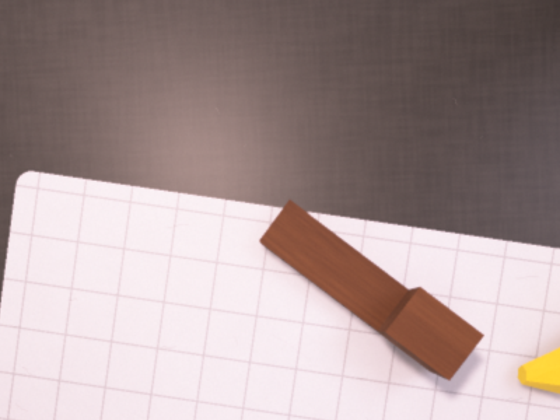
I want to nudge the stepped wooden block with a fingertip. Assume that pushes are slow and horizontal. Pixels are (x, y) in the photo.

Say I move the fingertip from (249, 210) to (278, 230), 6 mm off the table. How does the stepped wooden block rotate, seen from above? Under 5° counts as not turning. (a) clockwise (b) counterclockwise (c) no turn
c
